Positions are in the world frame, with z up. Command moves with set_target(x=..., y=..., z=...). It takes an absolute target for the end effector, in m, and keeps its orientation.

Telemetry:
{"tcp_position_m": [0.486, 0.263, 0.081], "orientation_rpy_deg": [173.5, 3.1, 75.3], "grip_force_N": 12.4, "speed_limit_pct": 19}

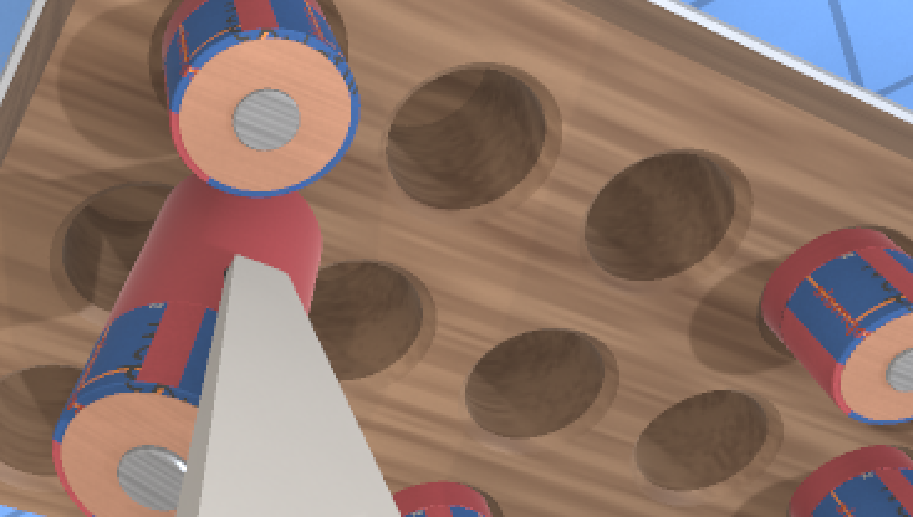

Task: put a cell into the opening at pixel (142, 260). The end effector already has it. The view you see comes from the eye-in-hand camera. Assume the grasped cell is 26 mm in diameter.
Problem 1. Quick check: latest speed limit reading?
19%
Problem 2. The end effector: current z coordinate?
0.081
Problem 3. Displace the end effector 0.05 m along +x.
set_target(x=0.536, y=0.263, z=0.081)
